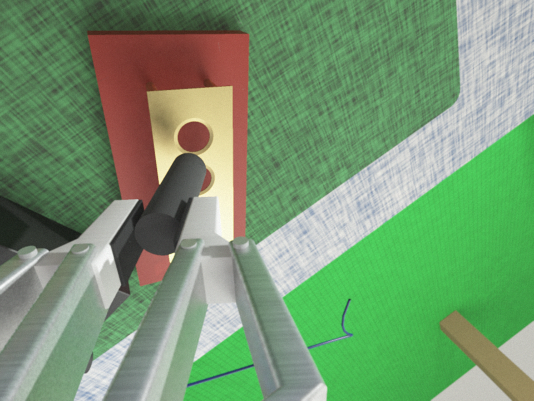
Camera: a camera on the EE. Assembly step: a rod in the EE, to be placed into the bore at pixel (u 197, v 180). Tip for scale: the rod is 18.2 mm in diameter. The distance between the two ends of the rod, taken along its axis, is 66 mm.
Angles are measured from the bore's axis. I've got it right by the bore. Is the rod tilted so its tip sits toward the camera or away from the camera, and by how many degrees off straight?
Tip away from the camera, 15°
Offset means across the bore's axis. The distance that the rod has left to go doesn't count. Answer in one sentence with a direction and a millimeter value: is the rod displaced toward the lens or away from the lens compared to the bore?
It is displaced 19 mm toward the lens.
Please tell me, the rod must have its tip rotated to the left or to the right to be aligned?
To the left.
